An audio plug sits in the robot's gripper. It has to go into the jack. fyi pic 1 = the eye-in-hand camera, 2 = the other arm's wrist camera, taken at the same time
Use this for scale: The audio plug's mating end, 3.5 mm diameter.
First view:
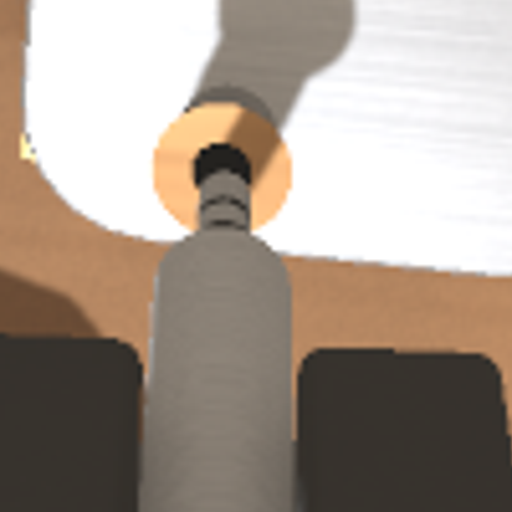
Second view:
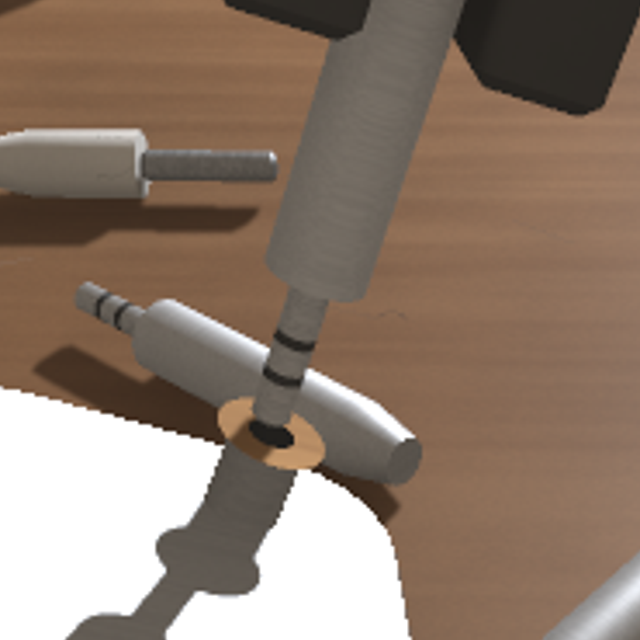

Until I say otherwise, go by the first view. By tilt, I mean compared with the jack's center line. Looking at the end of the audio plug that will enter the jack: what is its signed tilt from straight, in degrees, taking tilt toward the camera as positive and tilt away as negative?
5°
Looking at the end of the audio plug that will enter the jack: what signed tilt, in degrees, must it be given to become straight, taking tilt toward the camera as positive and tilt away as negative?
-5°
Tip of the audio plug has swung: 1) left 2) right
1
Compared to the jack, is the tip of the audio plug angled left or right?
Left.
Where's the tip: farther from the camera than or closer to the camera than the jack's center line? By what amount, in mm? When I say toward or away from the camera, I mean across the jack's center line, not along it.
farther, 1.2 mm
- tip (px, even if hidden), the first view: (224, 192)
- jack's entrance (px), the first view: (221, 171)
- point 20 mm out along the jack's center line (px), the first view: (206, 281)
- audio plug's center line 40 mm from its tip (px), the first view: (216, 510)
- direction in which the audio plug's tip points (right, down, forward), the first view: [0.08, -0.32, 0.94]
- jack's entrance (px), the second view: (271, 434)
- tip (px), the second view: (269, 419)
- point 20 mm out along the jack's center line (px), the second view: (352, 238)
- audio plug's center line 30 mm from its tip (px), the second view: (374, 92)
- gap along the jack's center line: 0.6 mm
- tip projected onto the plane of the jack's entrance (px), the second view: (267, 424)
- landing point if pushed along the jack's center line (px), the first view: (224, 189)
